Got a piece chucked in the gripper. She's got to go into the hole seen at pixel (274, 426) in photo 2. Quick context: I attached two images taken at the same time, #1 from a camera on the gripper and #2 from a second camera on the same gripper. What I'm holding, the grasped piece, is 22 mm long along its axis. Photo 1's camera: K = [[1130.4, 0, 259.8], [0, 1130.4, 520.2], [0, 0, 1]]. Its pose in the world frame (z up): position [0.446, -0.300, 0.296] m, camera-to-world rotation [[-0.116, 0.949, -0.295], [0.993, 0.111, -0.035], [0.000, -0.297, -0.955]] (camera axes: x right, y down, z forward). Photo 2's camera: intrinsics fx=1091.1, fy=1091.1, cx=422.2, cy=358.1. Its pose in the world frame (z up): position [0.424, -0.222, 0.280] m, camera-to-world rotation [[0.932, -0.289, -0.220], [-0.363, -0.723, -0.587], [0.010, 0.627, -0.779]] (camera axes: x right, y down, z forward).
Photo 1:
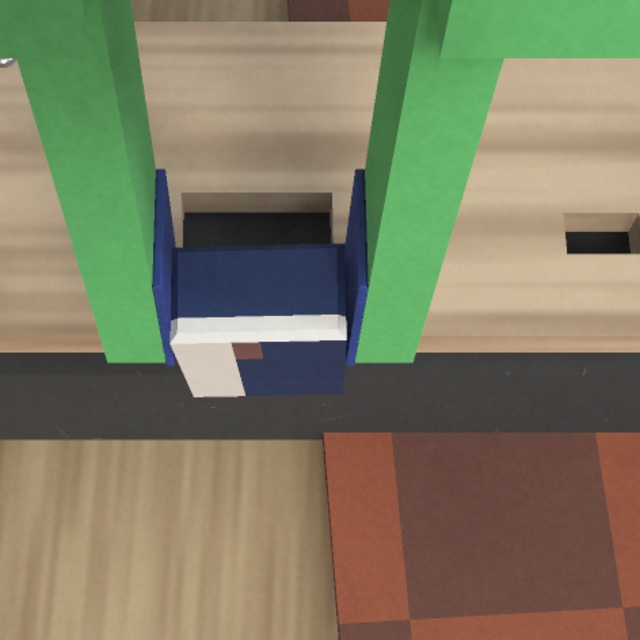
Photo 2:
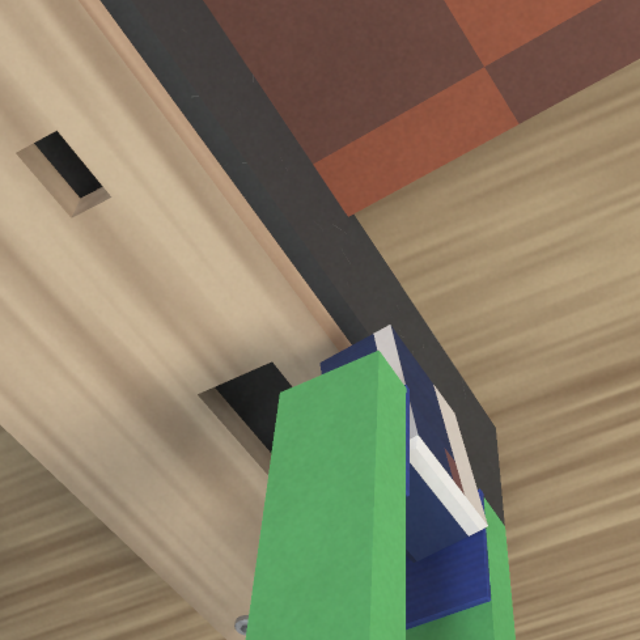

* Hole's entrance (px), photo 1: x=256, y=233
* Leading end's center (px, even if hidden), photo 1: x=268, y=356
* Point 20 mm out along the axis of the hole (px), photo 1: x=256, y=135
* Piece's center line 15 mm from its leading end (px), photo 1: x=261, y=314
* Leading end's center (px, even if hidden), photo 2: x=388, y=384
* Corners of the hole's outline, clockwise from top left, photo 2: x=197, y=394, x=272, y=361, x=347, y=456, x=276, y=484
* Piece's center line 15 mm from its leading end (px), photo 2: x=406, y=464
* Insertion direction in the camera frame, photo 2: [-0.01, -0.63, 0.78]
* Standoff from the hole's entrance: 3 mm
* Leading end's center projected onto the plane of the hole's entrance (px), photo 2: x=388, y=368
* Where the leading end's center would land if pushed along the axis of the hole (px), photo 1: x=268, y=368

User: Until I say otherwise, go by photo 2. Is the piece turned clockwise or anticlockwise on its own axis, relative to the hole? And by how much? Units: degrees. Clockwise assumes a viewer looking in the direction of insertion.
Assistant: 0°

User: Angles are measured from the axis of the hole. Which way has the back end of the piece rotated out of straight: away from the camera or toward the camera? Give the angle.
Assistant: Toward the camera, 2°

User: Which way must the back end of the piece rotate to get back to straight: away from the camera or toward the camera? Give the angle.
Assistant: Away from the camera, 2°

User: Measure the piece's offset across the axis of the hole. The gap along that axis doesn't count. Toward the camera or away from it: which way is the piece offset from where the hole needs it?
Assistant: Toward

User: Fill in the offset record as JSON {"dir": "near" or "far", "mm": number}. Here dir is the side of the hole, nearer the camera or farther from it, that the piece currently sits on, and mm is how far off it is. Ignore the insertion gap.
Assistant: {"dir": "near", "mm": 12}

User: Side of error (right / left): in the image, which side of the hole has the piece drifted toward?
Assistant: Right

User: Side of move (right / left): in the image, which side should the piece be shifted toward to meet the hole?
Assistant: Left

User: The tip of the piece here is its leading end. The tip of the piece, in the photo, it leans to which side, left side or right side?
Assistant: left

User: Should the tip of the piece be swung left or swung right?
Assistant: It should be swung right.

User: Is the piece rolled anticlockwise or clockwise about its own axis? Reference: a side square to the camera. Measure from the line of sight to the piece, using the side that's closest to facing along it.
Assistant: Anticlockwise
